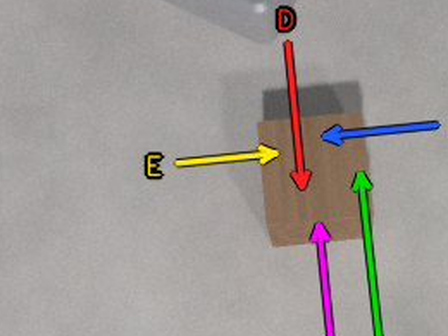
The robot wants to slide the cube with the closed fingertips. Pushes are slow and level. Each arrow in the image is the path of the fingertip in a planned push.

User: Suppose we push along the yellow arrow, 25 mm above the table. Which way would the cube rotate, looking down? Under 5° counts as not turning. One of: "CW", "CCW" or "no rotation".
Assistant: CW
